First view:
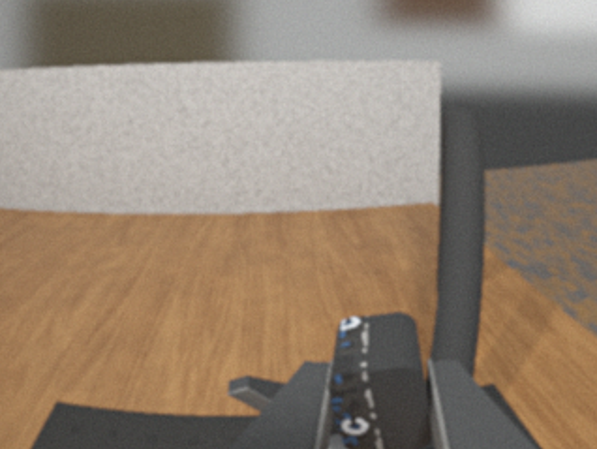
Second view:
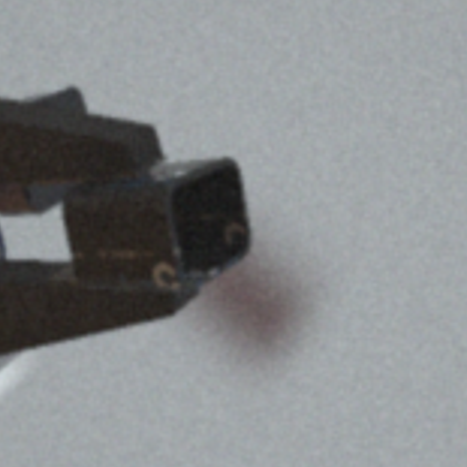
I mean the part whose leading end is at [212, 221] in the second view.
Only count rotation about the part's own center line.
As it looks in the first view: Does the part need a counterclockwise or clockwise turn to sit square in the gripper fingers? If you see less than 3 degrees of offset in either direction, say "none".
Clockwise
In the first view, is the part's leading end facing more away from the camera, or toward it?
Away
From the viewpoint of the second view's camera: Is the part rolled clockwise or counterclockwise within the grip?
Clockwise
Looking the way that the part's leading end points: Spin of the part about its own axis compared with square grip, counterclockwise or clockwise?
Counterclockwise
